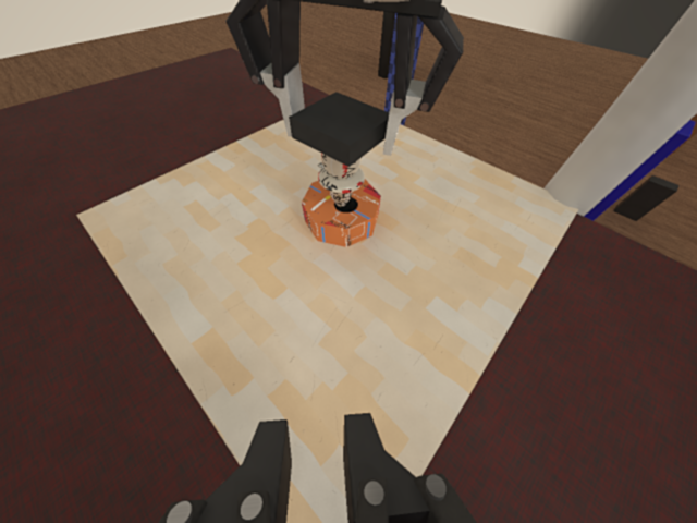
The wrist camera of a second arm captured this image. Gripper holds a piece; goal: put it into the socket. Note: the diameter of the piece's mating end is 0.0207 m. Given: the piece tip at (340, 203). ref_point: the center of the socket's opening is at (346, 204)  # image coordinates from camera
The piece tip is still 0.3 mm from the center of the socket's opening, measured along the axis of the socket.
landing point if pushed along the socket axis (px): (340, 203)
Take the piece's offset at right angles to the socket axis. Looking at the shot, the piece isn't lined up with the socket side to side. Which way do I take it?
Right
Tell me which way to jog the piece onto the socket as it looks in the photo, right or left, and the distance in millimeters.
Right, 5.0 millimeters
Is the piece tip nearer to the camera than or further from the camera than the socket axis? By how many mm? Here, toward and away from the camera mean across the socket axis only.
1.5 mm further
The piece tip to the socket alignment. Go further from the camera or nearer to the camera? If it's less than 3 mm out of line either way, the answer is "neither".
neither
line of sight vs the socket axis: 47 degrees
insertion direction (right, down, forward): [-0.01, 0.57, 0.82]
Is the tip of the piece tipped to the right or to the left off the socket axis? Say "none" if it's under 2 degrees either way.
none
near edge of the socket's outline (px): (346, 213)
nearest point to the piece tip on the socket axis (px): (346, 204)
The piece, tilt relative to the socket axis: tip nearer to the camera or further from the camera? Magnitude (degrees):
0 degrees
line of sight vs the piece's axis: 47 degrees
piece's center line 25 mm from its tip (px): (341, 182)
